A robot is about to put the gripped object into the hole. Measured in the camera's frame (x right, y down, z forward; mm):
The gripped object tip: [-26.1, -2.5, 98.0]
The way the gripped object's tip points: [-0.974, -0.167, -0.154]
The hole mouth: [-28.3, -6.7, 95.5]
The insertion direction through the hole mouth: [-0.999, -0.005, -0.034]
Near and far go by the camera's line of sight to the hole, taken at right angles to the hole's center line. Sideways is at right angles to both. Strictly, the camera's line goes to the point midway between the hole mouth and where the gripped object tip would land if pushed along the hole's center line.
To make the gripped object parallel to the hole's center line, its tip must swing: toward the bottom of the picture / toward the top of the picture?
Down
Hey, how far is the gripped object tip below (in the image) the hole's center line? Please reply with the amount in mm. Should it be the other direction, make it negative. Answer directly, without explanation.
4.3
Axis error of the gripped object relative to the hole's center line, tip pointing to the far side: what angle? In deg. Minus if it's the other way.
-7
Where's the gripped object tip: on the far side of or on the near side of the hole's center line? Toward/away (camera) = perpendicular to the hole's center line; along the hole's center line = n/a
Far side
